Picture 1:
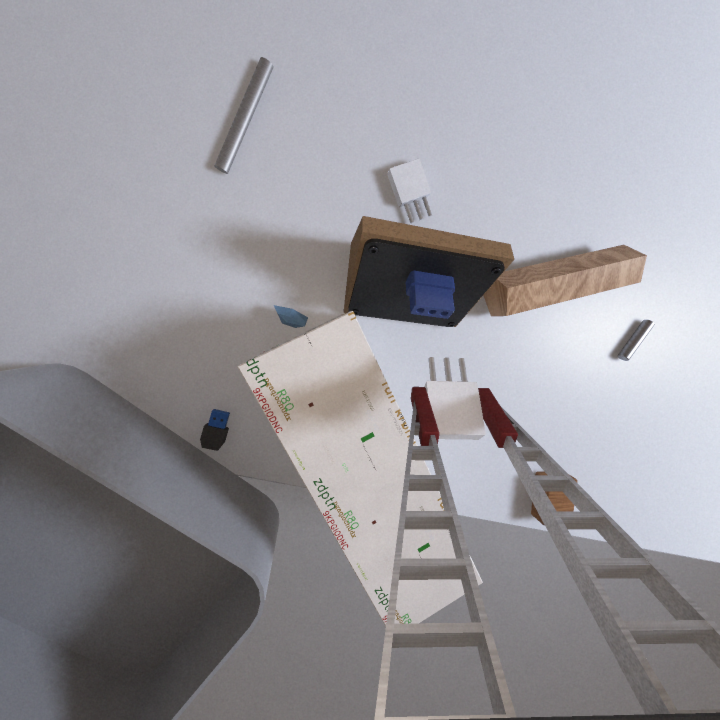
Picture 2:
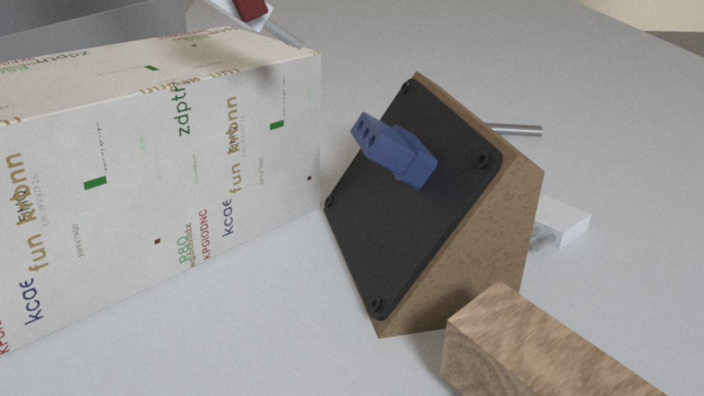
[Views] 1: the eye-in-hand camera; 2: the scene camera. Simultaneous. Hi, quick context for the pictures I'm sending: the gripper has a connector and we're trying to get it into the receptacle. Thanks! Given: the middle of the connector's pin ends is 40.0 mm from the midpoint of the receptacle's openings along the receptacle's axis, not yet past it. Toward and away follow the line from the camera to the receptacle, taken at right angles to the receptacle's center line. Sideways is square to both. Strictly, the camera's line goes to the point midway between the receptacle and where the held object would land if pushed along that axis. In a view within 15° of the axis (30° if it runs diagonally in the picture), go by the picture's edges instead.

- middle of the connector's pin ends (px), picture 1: [446, 358]
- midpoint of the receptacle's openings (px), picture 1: [432, 312]
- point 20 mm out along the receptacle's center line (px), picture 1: [435, 340]
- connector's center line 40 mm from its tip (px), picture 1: [455, 434]
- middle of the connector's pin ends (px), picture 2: [296, 43]
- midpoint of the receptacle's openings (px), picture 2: [364, 133]
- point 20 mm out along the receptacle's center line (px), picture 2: [321, 109]
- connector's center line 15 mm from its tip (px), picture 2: [259, 18]
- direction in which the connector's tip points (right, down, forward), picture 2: [0.78, 0.44, 0.45]
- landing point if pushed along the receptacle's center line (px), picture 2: [385, 97]
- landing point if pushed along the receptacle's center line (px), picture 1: [439, 297]

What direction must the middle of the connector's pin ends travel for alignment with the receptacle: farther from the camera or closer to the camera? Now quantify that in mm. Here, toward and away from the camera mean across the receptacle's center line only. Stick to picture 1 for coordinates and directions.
farther, 15 mm

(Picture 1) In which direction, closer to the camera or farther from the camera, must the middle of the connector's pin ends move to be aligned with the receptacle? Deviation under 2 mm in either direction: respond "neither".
farther

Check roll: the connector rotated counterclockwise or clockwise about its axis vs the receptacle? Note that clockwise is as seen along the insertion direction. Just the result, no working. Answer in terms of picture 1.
counterclockwise

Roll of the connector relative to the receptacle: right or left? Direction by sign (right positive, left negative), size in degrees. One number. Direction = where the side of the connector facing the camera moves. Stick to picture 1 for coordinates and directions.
-10

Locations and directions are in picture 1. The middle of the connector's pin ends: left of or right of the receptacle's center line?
right

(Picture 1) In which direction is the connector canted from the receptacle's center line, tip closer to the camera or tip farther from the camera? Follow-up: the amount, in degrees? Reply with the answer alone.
farther, 3°

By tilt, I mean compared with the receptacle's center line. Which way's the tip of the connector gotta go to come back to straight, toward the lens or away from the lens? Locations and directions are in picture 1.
Toward

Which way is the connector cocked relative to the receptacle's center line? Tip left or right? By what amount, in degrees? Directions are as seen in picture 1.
0°
